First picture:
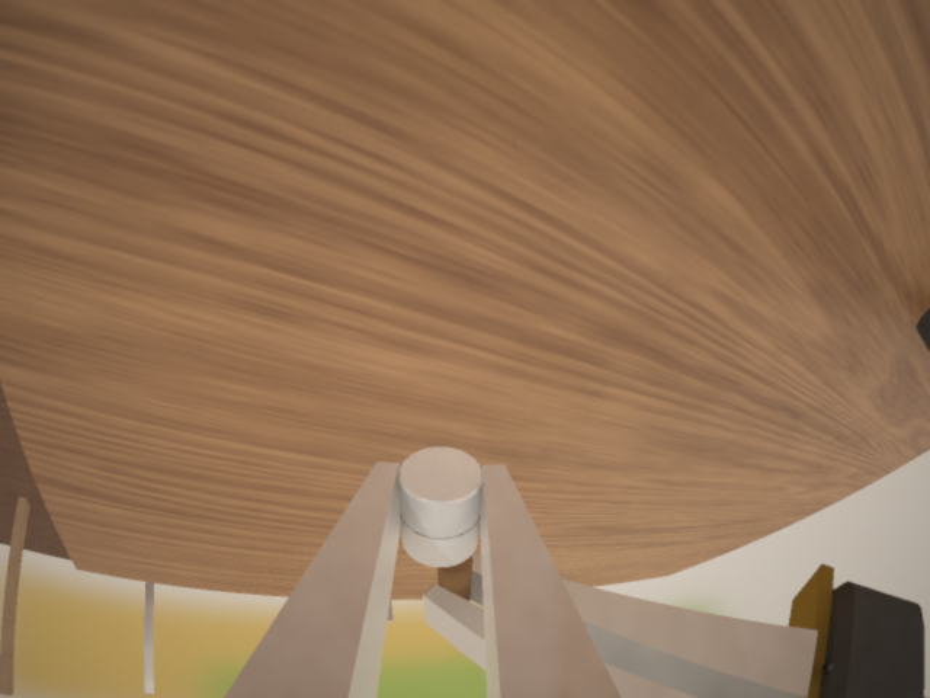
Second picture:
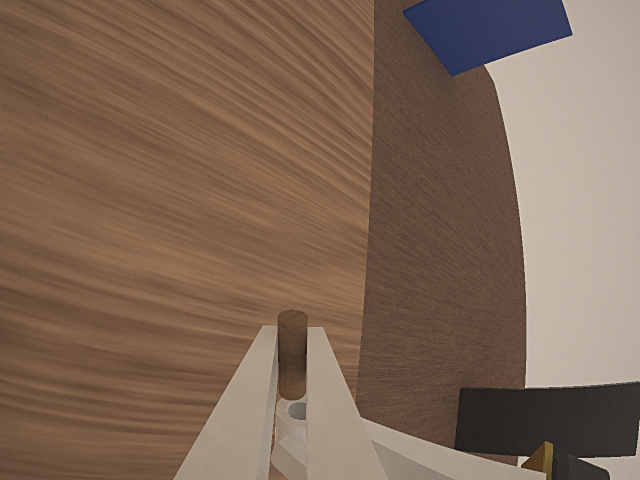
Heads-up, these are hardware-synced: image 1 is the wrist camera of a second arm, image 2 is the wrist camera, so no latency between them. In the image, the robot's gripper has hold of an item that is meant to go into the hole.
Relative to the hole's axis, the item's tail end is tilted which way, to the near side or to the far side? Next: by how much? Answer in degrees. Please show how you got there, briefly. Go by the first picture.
Tip at (455, 559)
10 mm back along its center line: (454, 578)
If it were straight, that would be at (454, 579)
The difference has a component of 1.4 px to the far side
At about 2.65 px/mm, that's 1.4 / 2.65 = 0.5 mm
Its tail end leans asin(0.5 / 10) = 3° that way, so its tip points to the near side
Answer: 3 degrees to the far side
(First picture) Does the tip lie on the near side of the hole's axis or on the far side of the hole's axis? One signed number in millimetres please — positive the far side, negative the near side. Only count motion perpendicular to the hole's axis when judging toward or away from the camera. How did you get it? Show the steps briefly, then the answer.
The first picture: tip at (455, 559), hole at (439, 537)
The second picture: tip at (292, 391), hole at (300, 409)
Let g be the gap along the axis, d the offset away from the first picture's camera, and s the offset to the right in the first picture
s ≈ 4.3 mm
In the first picture it looks 6.4 mm out along the axis: 0.64 g - 0.77 d + 0.02 s = 6.4
In the second picture it looks 6.5 mm out along the axis: 0.7 g + 0.35 d - 0.63 s = 6.5
Solving: g = 12.2 mm, d = 1.9 mm
Answer: 1.9
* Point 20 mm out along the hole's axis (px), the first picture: (439, 580)
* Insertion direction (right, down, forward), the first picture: [0.04, -0.87, -0.49]
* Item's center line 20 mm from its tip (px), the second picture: (292, 349)
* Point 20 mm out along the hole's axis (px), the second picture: (304, 372)
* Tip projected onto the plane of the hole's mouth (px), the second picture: (290, 413)
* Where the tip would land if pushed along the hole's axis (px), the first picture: (456, 532)
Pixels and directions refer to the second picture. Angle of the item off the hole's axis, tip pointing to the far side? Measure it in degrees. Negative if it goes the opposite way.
-1
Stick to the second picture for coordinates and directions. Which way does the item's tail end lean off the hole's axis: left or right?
Left
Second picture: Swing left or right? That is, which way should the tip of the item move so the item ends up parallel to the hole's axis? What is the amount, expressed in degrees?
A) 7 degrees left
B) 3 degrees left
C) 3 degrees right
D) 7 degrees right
B
